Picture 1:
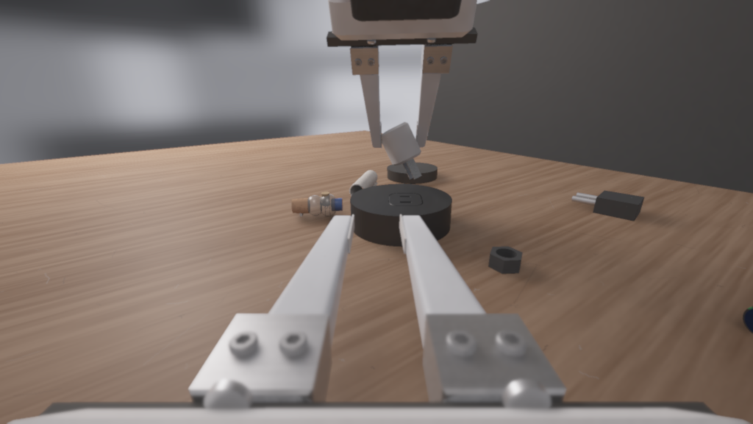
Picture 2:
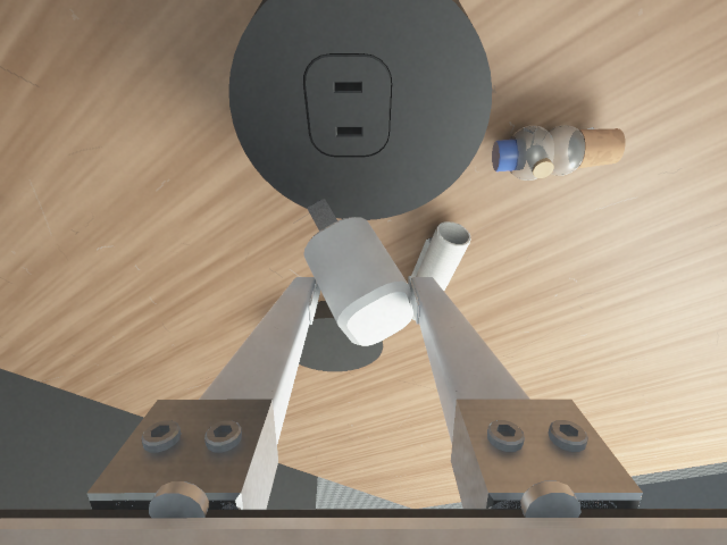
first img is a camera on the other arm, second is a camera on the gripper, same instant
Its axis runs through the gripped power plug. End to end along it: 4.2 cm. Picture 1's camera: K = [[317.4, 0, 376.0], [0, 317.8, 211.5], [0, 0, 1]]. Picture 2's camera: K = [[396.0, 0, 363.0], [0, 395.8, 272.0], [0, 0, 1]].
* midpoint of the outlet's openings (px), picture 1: [405, 199]
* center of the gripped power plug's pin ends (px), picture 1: [415, 177]
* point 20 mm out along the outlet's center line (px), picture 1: [405, 171]
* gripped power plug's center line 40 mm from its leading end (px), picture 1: [393, 131]
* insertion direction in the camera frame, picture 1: [0.02, 0.93, 0.36]
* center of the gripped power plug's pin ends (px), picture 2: [322, 215]
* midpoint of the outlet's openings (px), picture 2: [348, 110]
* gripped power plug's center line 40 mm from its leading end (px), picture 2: [378, 313]
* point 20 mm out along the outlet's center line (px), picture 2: [346, 149]
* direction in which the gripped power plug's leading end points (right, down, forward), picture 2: [-0.44, -0.75, 0.49]
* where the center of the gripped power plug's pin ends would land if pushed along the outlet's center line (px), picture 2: [323, 201]
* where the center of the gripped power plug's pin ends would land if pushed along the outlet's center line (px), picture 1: [415, 186]

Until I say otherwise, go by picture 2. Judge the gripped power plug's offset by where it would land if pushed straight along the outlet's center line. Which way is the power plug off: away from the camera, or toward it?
away

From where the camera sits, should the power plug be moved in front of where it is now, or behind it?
in front

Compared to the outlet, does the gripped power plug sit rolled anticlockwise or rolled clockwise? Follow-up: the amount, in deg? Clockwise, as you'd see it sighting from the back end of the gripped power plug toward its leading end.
anticlockwise, 15.5°

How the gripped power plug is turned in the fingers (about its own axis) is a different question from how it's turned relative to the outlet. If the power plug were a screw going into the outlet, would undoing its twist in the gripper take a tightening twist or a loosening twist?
It would take a tightening twist of 13.4 degrees.

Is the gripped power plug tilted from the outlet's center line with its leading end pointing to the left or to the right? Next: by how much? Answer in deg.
left, 26.9°

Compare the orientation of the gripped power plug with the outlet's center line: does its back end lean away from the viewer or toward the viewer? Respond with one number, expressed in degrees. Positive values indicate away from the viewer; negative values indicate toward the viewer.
+5.1

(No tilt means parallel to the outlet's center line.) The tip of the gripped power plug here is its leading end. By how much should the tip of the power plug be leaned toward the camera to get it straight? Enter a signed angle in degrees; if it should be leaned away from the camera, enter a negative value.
-5.1°

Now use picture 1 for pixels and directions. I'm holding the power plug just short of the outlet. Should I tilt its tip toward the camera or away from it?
Away from the camera.
